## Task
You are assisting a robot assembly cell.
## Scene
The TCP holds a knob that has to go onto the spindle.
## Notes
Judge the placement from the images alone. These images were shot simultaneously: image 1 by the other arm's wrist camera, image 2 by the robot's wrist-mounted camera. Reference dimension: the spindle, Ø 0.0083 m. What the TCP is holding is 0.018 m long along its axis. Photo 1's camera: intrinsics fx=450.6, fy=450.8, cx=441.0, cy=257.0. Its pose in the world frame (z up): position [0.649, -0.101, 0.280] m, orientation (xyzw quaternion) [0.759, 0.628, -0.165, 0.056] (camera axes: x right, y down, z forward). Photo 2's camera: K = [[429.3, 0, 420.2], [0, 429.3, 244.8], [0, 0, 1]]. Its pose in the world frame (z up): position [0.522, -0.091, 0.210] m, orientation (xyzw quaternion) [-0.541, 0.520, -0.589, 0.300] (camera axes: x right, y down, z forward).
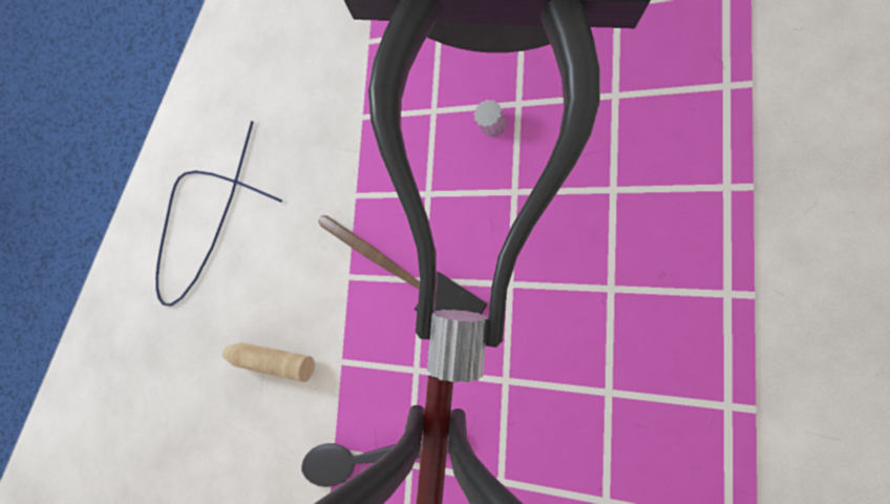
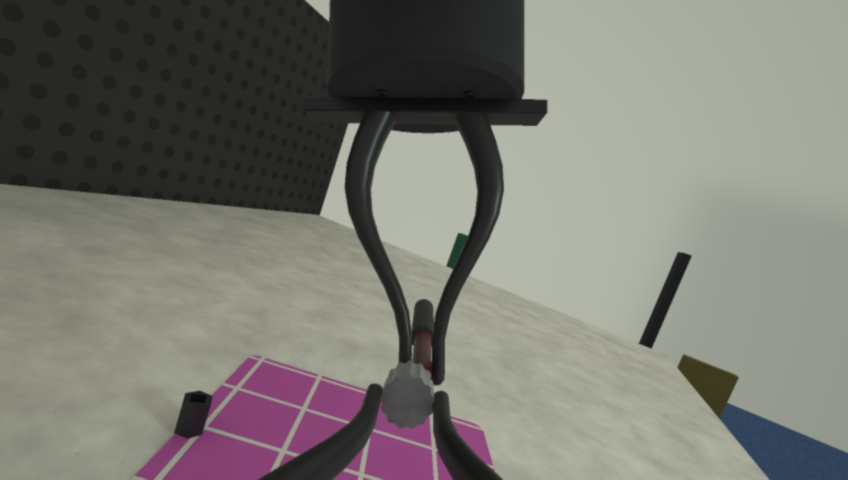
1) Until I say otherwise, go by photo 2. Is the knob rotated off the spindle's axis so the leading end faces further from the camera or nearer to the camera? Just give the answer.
Further
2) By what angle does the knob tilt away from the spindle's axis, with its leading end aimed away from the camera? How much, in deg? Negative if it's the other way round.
5
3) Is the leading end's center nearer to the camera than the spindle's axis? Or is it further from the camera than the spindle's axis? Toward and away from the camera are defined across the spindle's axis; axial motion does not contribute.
Further
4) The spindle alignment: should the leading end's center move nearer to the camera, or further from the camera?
Nearer
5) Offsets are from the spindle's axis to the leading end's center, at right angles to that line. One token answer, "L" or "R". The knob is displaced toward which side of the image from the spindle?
L
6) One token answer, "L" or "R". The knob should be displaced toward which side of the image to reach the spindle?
R
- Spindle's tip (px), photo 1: (440, 377)
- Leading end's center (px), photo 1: (455, 372)
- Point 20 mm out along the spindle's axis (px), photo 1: (446, 313)
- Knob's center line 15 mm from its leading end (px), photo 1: (459, 325)
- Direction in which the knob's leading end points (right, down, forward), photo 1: [-0.09, 0.99, 0.06]
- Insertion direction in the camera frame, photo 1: [-0.09, 1.00, -0.02]
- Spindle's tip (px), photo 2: (421, 381)
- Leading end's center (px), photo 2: (409, 385)
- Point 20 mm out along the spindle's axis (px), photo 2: (420, 405)
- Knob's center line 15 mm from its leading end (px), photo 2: (407, 398)
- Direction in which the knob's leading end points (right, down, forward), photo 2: [0.01, 0.03, 1.00]
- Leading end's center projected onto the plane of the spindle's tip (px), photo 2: (409, 383)
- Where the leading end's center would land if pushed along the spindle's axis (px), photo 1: (454, 378)
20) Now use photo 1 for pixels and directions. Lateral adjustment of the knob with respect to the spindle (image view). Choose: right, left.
Left
